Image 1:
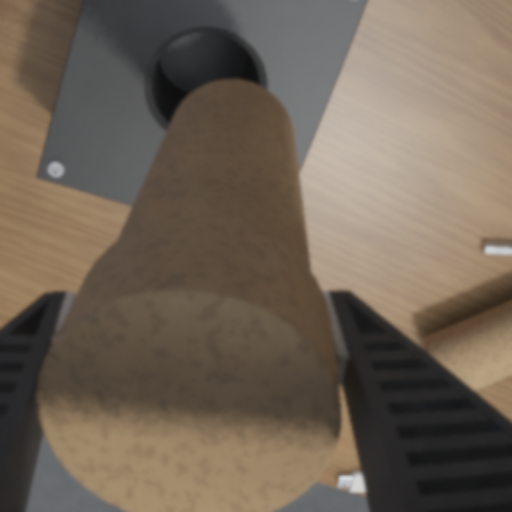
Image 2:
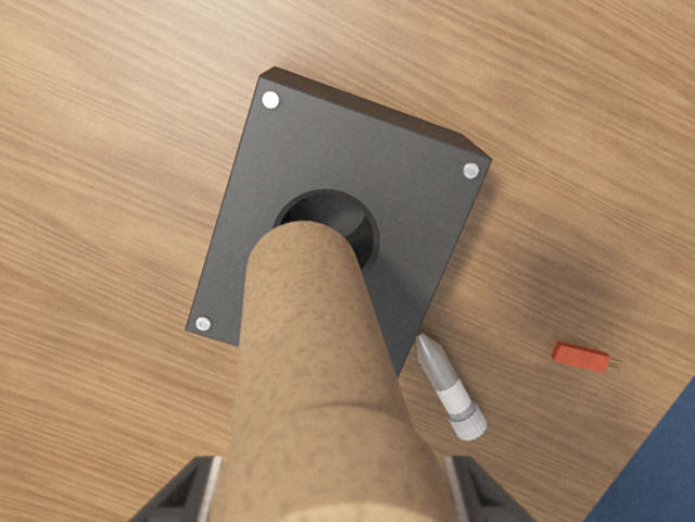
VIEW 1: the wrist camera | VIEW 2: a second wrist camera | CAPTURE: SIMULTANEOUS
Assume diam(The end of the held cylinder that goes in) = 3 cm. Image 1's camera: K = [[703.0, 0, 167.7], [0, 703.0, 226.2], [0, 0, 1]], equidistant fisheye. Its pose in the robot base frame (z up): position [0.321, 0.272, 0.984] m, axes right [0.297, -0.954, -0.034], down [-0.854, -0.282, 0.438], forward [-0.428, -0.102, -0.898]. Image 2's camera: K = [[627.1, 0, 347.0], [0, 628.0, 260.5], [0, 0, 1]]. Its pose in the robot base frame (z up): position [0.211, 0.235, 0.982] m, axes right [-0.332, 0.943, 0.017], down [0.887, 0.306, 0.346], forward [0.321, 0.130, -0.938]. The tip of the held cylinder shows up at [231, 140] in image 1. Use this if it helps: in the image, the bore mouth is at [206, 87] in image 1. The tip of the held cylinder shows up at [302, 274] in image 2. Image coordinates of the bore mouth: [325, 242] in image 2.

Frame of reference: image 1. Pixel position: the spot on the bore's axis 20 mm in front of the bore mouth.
[207, 106]

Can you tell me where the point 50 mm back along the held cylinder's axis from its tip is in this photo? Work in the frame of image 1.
[218, 226]

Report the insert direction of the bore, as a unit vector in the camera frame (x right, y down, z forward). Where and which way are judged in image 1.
[0.03, -0.44, 0.90]

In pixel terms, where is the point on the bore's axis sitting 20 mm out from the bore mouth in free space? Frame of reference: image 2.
[324, 264]

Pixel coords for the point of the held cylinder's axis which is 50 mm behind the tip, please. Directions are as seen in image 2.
[314, 375]

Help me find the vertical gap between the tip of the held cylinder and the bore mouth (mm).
37.2 mm

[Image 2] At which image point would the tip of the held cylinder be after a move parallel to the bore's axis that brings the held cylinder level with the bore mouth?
[308, 232]

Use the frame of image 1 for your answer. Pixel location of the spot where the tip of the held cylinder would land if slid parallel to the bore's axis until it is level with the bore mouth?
[225, 98]

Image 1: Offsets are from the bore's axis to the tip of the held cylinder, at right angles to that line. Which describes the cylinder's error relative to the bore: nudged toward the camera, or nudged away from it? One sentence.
It's nudged away from the camera.

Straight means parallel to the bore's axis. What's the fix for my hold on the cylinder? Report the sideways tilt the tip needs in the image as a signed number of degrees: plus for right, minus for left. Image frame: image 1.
-5°

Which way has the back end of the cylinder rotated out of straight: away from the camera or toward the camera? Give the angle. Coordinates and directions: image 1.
Toward the camera, 2°

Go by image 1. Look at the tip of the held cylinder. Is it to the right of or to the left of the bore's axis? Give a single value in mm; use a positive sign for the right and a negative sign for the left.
5.1

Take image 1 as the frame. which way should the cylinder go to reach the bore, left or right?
left
